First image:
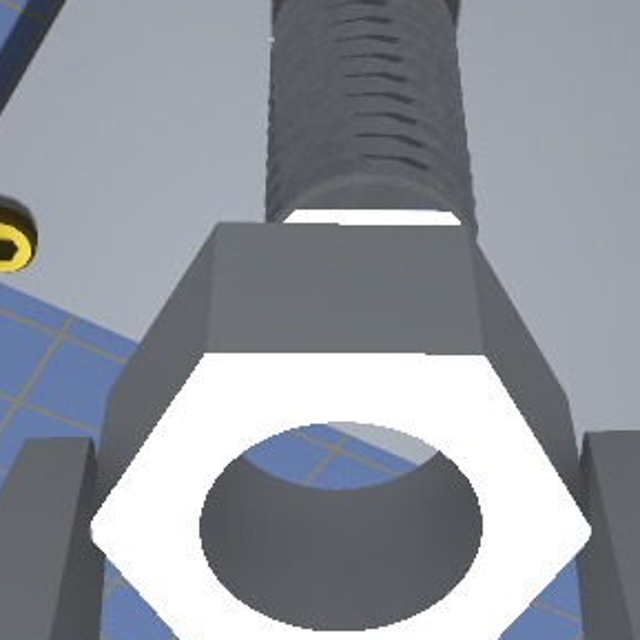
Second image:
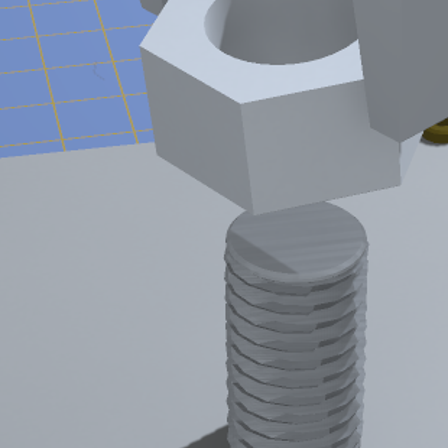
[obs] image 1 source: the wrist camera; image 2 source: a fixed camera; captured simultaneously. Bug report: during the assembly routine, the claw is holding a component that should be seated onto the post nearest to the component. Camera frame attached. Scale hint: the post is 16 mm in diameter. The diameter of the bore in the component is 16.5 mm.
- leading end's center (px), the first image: (338, 392)
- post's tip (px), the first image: (371, 264)
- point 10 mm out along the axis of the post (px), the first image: (374, 358)
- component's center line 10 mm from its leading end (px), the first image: (340, 492)
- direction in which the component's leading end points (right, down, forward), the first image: [-0.03, -0.64, 0.77]
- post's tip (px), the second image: (296, 234)
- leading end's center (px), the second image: (298, 128)
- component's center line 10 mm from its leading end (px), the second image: (290, 47)
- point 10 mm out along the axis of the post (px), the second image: (296, 156)
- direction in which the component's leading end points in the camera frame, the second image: [0.07, 0.77, 0.63]
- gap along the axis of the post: 15.5 mm
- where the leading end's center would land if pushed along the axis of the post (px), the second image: (298, 251)
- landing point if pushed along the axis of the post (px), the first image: (337, 241)
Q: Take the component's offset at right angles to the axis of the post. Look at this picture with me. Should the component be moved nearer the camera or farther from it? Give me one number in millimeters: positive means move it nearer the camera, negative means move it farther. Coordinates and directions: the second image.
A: -3.2 mm
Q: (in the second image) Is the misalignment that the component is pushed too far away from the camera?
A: No
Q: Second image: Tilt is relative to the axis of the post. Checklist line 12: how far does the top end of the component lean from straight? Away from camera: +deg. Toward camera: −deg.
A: -5°
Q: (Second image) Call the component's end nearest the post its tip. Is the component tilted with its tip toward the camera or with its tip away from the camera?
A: It's tilted 5° with its tip away from the camera.
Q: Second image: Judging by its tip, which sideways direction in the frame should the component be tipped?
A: Left
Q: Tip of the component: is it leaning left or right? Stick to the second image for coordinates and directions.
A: Right.
